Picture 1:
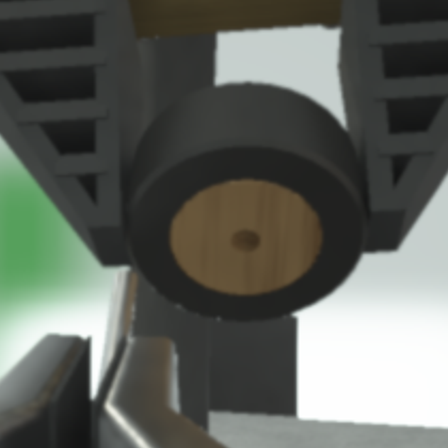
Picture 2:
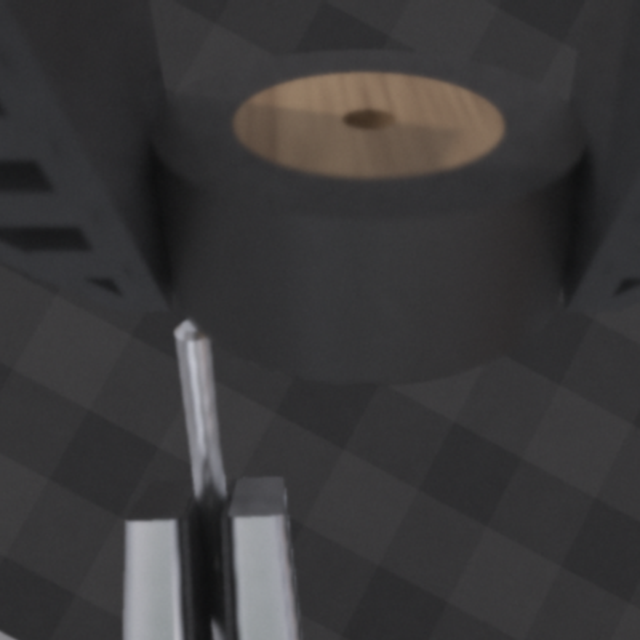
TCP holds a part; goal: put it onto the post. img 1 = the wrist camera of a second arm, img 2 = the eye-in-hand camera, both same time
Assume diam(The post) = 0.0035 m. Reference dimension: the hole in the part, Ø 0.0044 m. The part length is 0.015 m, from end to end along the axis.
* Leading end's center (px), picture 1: [245, 241]
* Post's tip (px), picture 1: [126, 275]
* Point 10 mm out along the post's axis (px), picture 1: [133, 230]
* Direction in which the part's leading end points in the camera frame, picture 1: [-0.03, 0.69, -0.73]
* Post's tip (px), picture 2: [191, 325]
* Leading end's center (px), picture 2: [367, 274]
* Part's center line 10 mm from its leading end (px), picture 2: [368, 173]
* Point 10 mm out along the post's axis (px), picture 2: [181, 233]
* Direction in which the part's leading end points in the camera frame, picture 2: [-0.01, 0.76, 0.65]
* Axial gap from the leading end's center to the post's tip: 6 mm
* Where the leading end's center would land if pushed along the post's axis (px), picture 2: [364, 331]
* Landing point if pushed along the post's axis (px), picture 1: [245, 271]

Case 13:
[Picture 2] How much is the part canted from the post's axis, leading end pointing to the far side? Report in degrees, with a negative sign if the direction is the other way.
0

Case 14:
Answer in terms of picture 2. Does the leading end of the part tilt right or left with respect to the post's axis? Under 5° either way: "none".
none

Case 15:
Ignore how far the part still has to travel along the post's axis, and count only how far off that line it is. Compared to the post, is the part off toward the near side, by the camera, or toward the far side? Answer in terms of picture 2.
Toward the near side, 2 mm.

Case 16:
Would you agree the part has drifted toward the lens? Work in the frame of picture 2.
Yes
